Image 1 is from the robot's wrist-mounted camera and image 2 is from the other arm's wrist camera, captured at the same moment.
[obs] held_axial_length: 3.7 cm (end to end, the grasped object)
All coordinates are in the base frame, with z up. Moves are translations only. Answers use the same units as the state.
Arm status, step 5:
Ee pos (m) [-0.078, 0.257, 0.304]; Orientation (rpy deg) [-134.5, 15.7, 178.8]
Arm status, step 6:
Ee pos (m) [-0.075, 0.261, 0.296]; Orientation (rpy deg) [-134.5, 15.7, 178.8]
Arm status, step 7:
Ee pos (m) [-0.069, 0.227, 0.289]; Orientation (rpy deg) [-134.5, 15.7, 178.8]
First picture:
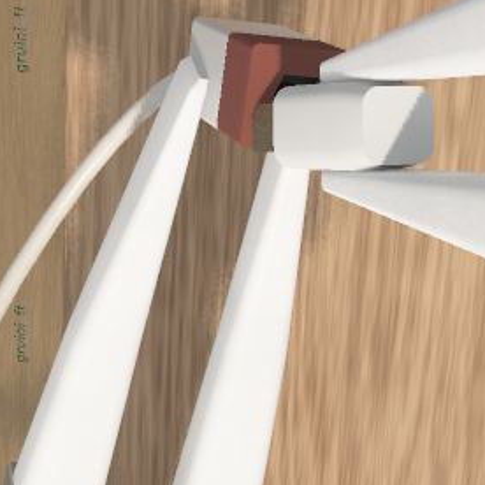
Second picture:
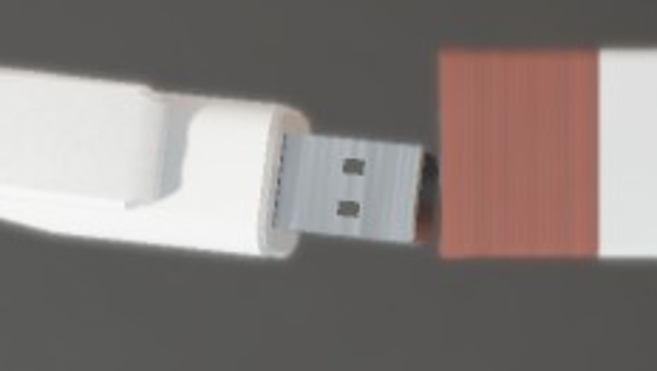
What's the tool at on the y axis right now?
0.227 m
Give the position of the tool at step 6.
[-0.075, 0.261, 0.296]
